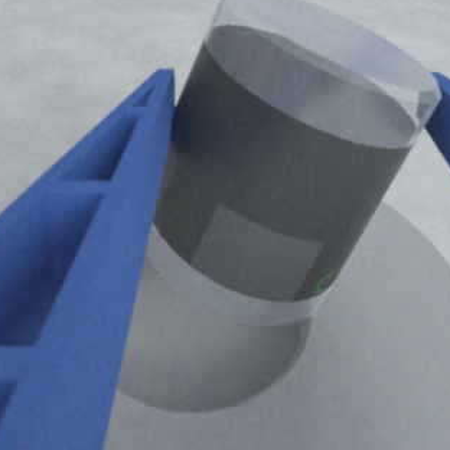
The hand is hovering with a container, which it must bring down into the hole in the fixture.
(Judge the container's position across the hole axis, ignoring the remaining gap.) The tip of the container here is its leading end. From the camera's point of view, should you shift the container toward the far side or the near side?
The near side
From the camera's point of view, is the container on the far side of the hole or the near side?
The far side
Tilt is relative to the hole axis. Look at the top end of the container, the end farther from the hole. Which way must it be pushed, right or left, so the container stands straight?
Left
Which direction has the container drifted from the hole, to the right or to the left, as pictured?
It has drifted to the right.
